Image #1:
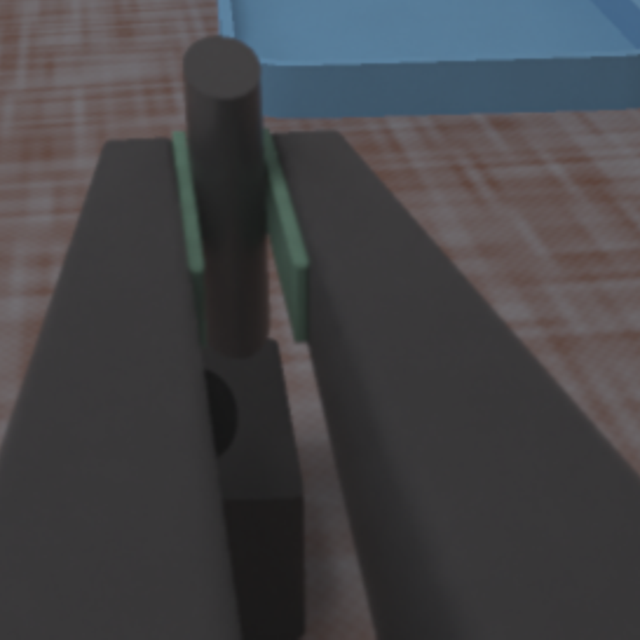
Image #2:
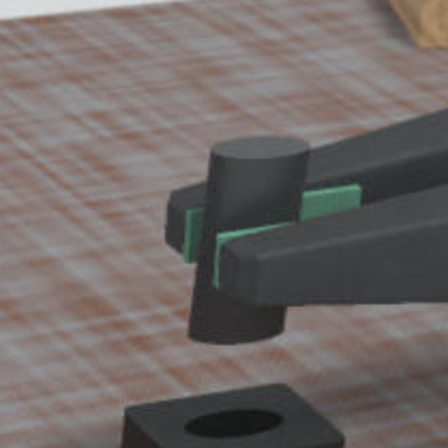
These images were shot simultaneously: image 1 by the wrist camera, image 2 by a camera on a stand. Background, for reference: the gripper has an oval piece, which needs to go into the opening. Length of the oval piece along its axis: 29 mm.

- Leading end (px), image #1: (233,313)
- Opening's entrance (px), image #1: (201,412)
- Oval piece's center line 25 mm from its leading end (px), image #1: (223,97)
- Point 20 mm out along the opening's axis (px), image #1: (194,249)
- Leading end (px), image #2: (236,331)
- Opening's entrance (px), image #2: (234,423)
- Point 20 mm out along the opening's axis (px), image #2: (246,298)
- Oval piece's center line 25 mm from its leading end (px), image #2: (257,170)
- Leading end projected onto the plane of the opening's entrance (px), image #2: (228,411)
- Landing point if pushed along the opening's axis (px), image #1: (236,417)
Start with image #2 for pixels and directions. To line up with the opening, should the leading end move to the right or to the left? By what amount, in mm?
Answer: Right, 1.1 mm
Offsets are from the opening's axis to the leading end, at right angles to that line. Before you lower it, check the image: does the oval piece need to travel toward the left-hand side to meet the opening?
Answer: No
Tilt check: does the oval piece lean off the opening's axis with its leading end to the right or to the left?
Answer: Left
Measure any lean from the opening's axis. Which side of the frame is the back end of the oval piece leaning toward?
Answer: Right
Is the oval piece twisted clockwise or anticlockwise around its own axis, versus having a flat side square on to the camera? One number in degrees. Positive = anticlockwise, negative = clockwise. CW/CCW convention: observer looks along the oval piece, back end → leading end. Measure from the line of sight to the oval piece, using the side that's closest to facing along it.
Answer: 33
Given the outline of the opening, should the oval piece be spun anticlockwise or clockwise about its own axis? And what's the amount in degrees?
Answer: Clockwise, 2°
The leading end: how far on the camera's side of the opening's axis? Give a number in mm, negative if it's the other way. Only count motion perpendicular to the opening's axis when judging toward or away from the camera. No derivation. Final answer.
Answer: -3.8
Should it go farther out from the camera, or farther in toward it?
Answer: Farther in toward the camera, 3.8 mm.
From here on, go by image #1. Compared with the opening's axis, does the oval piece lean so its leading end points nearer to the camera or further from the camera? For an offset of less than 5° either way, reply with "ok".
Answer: ok
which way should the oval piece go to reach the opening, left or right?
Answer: left
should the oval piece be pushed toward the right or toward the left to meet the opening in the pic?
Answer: toward the left
